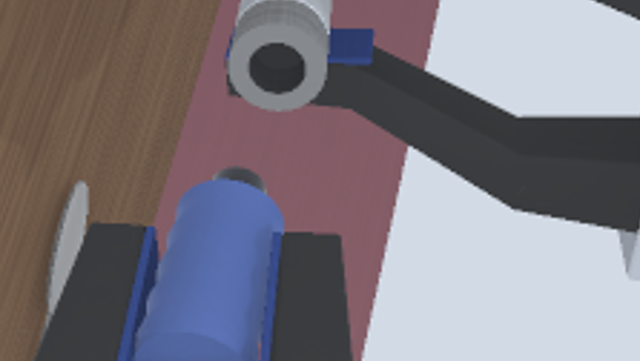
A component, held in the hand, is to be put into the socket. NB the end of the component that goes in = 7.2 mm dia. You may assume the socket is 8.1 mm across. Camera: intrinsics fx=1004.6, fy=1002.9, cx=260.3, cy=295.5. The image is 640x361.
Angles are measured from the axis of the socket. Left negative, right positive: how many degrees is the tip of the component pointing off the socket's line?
3°
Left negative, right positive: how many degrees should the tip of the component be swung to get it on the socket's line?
-3°
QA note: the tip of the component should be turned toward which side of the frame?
Left
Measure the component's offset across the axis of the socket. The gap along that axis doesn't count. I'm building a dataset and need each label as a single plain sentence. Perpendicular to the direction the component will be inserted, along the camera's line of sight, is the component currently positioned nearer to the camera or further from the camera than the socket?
It is positioned further from the camera.
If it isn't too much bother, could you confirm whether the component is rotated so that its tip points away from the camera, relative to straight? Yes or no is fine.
No
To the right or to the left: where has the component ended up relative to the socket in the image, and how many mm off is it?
To the left, 3 mm
